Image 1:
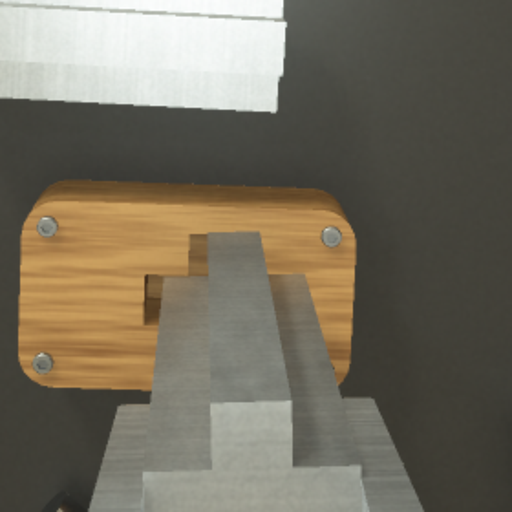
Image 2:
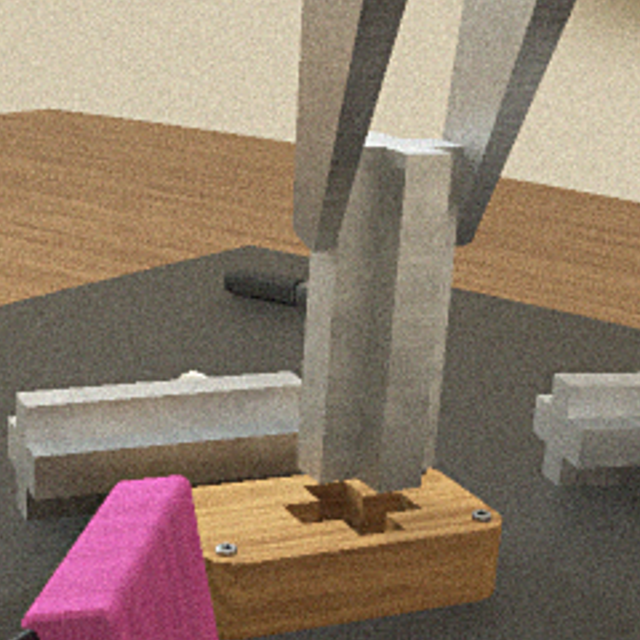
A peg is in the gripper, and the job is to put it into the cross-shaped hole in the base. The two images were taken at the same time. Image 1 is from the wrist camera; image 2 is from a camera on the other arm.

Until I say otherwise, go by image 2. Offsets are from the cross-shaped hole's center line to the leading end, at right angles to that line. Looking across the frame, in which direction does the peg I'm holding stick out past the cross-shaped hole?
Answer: To the right.

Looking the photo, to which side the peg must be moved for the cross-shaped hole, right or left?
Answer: Left

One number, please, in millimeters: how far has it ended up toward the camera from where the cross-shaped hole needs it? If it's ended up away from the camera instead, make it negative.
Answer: -5 mm

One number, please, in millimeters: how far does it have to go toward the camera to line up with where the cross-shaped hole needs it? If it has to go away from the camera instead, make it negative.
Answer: +5 mm

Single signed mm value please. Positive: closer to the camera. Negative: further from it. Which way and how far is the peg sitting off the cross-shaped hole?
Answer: -5

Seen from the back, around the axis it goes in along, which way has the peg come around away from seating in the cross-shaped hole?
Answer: Counterclockwise

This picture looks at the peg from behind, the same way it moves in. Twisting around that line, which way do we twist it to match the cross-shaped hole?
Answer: Clockwise.

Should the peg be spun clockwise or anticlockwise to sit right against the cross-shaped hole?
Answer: clockwise
